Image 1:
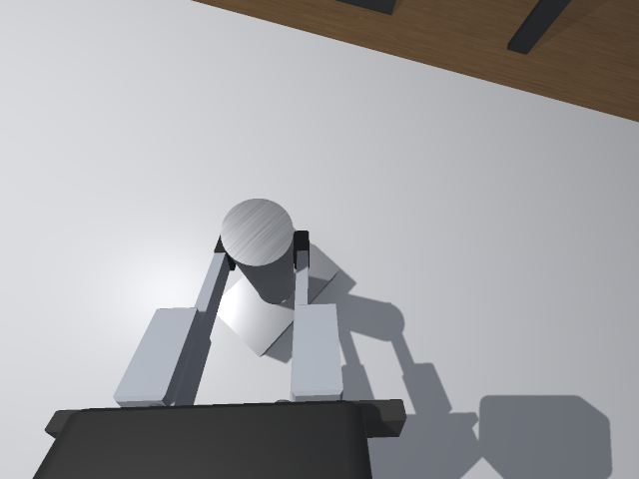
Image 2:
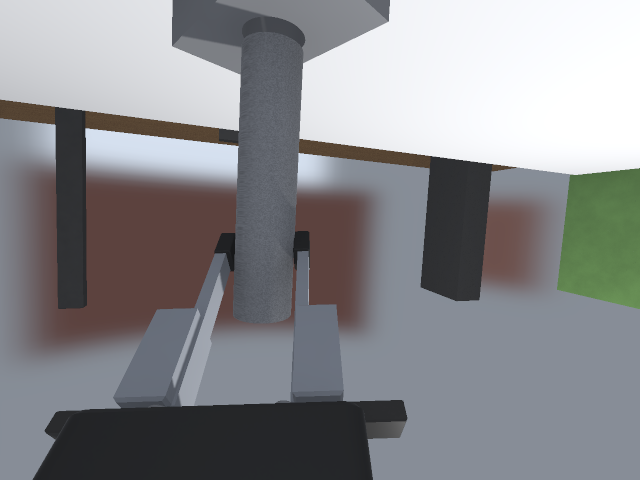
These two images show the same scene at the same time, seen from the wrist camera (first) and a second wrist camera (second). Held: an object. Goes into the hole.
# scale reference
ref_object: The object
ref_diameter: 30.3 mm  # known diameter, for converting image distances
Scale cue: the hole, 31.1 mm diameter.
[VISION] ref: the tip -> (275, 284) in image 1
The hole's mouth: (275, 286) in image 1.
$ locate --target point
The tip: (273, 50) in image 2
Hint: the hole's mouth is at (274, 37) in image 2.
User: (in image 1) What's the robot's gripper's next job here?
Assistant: It's lined up and straight, so push it straight in.
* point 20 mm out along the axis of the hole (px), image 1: (273, 282)
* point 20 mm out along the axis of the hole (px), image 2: (272, 79)
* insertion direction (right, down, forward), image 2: [0.05, -1.00, -0.08]
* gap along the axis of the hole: 6.3 mm
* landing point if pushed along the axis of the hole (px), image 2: (273, 37)
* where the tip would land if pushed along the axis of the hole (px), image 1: (275, 286)
